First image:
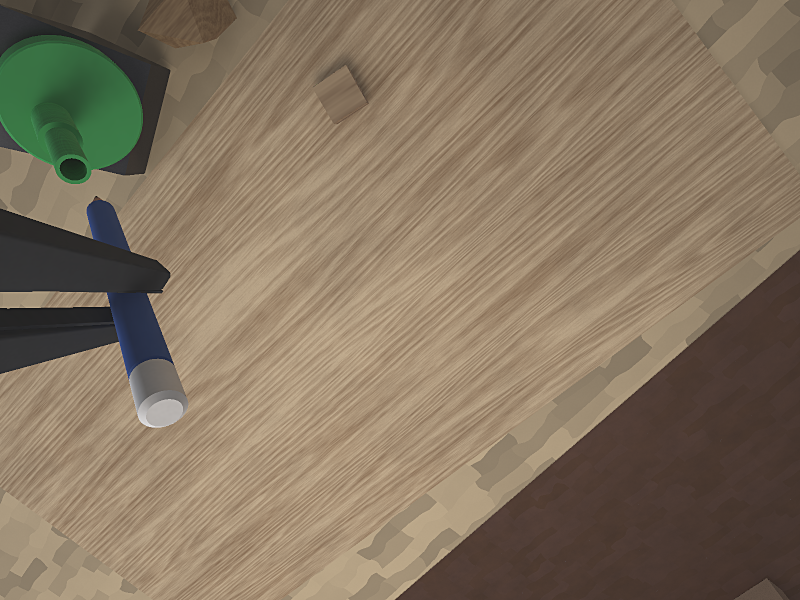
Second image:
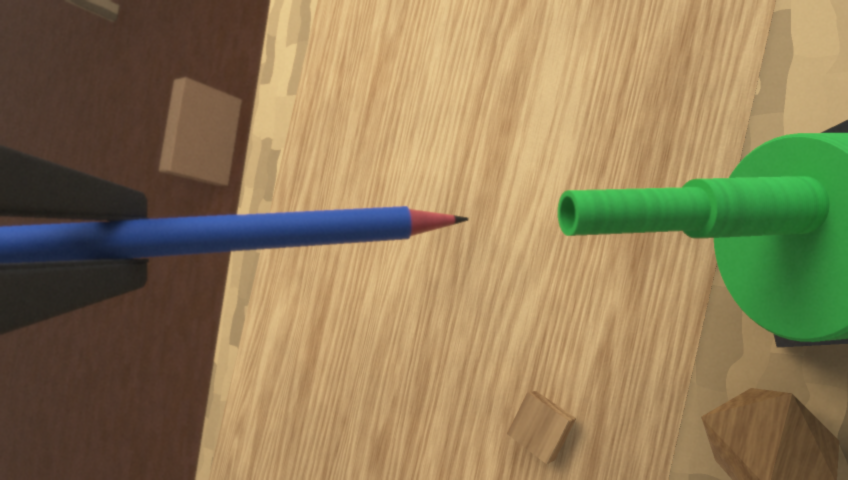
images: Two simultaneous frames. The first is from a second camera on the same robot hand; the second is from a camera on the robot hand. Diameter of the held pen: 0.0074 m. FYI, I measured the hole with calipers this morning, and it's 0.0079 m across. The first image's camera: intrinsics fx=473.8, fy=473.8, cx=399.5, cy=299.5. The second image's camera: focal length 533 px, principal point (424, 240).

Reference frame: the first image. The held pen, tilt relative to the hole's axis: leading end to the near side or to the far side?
Far side
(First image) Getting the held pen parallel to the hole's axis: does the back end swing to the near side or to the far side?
Far side
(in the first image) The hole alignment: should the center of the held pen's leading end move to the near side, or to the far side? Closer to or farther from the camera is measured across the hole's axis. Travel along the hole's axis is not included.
Near side
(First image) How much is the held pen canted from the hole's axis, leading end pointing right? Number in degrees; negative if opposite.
2
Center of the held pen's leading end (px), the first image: (96, 197)
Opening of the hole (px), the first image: (73, 169)
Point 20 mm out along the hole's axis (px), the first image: (82, 190)
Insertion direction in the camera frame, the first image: [-0.58, -0.51, 0.63]
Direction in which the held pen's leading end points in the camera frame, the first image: [-0.55, -0.46, 0.70]
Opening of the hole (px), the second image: (567, 213)
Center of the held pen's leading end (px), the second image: (468, 219)
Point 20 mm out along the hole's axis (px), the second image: (484, 216)
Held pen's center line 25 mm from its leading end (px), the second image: (359, 225)
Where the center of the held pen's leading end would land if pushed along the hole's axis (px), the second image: (561, 215)
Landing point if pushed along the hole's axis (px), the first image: (84, 173)
